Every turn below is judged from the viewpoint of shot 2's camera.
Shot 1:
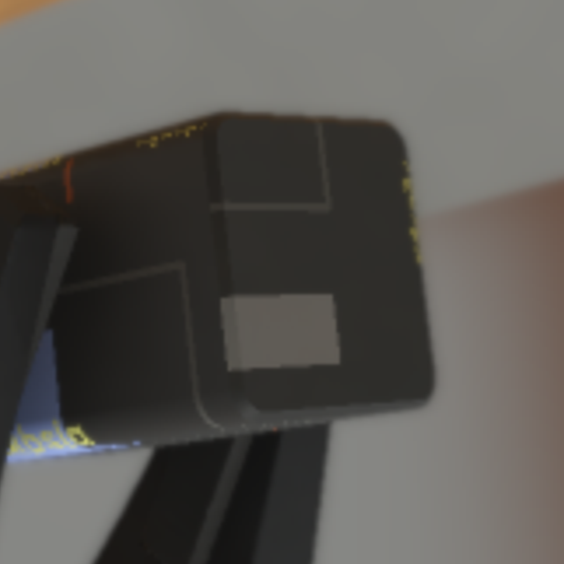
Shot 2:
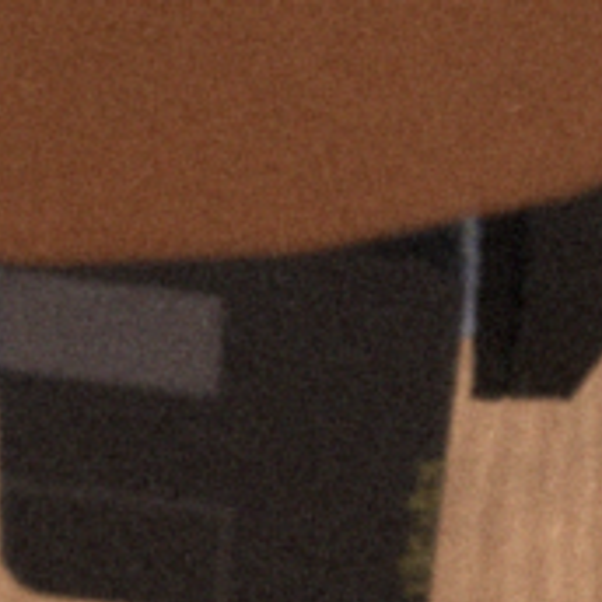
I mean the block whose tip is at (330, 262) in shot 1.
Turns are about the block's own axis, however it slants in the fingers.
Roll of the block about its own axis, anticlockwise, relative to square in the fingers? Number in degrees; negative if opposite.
-4.1
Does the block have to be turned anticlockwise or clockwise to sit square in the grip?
anticlockwise
